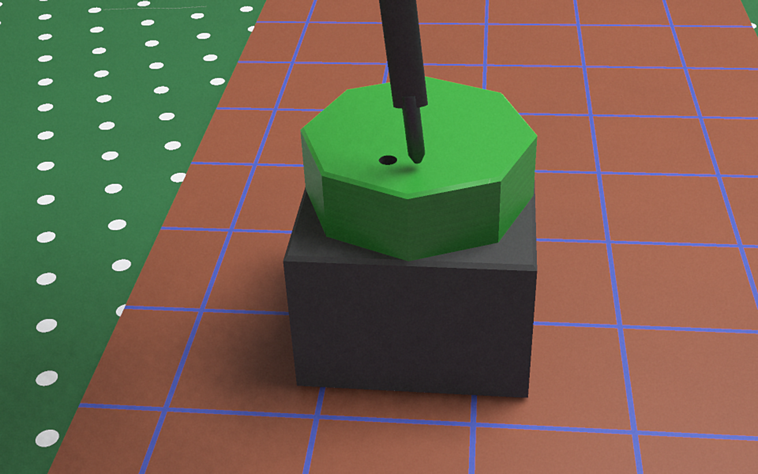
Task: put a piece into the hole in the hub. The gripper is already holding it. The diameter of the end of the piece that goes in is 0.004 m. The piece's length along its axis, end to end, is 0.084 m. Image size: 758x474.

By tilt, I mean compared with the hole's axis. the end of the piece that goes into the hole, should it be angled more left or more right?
left
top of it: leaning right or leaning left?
left
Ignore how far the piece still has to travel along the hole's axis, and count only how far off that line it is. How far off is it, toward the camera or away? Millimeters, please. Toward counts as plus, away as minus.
+3.8 mm
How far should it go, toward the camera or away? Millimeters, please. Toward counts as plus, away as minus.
-3.8 mm
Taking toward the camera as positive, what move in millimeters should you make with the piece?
-3.8 mm
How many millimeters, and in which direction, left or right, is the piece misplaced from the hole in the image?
6.8 mm, right
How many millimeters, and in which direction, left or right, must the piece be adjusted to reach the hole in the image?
6.8 mm, left
